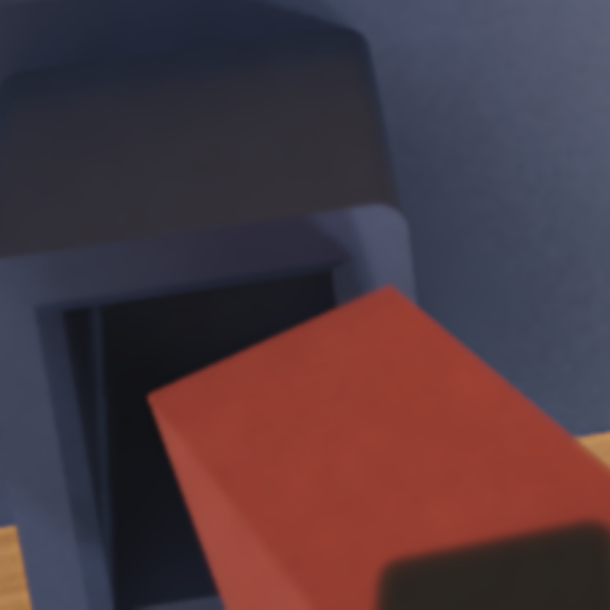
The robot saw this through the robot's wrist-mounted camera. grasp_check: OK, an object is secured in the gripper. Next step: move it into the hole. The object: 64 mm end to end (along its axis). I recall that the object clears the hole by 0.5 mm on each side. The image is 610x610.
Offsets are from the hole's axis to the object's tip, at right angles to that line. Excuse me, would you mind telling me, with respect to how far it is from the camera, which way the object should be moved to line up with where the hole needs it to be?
Farther from the camera
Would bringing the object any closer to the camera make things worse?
Yes
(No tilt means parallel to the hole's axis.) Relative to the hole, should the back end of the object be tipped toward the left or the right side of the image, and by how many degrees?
Toward the left side, 15.5 degrees
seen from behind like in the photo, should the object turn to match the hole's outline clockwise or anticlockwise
clockwise
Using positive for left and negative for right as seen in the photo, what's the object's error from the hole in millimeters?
-7 mm
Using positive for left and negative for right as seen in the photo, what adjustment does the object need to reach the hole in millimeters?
+7 mm
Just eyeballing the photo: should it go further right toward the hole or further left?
It should go further left.
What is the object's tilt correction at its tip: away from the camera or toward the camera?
The tip needs 10.8° toward the camera.
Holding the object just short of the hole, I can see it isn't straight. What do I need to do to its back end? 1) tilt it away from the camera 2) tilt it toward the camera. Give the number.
1
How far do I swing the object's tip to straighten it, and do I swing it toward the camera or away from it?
10.8°, toward the camera
